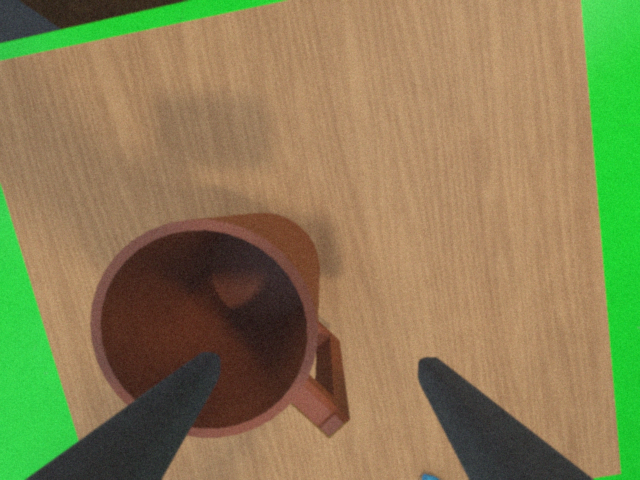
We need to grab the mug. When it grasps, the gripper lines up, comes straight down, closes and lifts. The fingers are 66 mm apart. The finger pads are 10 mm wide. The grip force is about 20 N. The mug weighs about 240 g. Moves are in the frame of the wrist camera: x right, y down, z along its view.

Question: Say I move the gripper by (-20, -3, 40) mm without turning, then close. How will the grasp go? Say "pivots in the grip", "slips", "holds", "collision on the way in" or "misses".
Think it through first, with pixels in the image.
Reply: Open fingertips: (205, 323) and (346, 326)
Their height above the table: 68 mm
Way in: clear.
The fingers overlap it by 37 mm from their tips.
Width at the pads: 7 mm
Once gripped, the pads press on it about 5° from head-on.
Weight: about 240 g
Center of mass: (255, 294), 31 mm horizontally from the middle of where it's gripped
The pads can hold that.
Answer: holds

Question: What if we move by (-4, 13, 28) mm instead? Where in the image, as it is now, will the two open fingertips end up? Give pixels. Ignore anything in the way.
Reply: (233, 367) and (386, 370)

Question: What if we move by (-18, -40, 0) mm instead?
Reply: (166, 244) and (363, 248)

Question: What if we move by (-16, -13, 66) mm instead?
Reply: (230, 291) and (349, 293)

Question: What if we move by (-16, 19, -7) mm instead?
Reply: (159, 437) and (372, 442)
